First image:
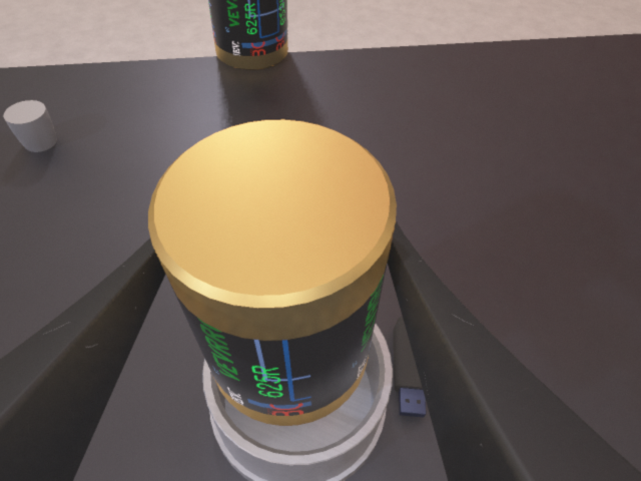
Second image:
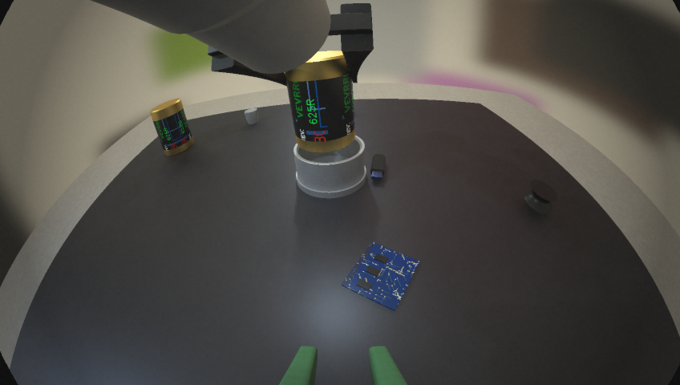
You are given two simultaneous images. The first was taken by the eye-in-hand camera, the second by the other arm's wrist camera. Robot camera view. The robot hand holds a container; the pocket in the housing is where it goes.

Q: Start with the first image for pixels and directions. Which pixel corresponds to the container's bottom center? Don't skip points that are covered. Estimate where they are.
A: [289, 347]
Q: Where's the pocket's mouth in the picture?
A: [298, 363]
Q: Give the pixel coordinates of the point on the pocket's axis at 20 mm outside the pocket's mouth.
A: [298, 341]
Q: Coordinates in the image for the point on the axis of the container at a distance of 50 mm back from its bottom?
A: [282, 283]
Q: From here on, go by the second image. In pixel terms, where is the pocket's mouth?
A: [329, 145]
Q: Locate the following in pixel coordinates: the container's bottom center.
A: [326, 138]
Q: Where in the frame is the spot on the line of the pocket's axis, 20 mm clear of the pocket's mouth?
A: [327, 129]
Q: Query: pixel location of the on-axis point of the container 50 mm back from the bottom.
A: [321, 96]
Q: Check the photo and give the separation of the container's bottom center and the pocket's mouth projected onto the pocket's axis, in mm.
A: 5.9 mm
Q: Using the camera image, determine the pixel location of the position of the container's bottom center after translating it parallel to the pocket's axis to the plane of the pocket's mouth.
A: [326, 143]
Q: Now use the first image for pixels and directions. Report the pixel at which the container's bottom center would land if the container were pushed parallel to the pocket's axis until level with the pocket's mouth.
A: [290, 353]
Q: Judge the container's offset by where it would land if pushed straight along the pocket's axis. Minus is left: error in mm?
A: -3.5 mm
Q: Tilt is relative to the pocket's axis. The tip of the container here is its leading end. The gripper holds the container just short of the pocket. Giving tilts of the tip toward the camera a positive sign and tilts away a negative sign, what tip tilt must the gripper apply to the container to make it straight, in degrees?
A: +2°
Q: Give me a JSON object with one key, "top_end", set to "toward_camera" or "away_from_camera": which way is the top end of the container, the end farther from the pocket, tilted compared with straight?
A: {"top_end": "toward_camera"}
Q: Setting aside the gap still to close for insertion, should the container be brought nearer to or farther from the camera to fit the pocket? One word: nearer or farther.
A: nearer
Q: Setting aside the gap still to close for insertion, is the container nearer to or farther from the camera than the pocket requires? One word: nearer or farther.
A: farther
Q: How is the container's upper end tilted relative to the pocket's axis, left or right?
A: Left
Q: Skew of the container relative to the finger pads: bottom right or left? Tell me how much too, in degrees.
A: 0°
